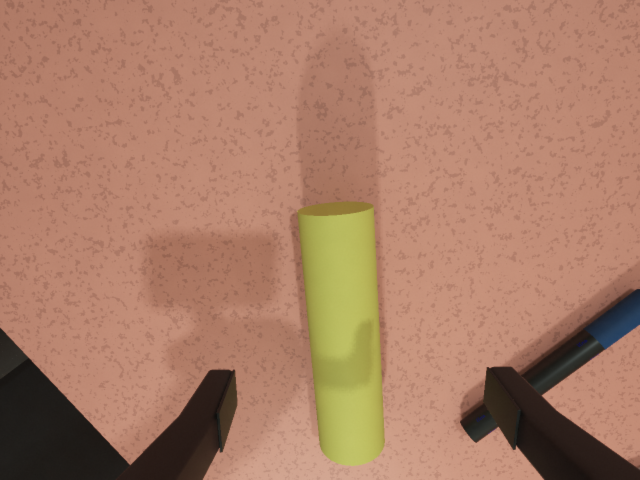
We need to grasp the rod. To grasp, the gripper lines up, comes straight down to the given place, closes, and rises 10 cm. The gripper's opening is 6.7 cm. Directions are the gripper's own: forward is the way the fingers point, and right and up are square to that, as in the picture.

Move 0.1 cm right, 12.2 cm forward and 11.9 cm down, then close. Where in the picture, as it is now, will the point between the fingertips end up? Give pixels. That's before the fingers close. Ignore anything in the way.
(341, 433)

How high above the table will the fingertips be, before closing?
1.8 cm

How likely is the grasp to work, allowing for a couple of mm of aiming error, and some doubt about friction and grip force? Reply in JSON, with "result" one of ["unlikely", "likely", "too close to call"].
{"result": "likely"}

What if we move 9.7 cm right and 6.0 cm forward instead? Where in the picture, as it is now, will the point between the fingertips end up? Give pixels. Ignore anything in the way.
(577, 295)

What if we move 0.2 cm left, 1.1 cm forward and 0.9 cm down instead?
(349, 389)

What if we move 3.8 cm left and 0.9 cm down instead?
(221, 416)

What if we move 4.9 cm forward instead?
(348, 309)
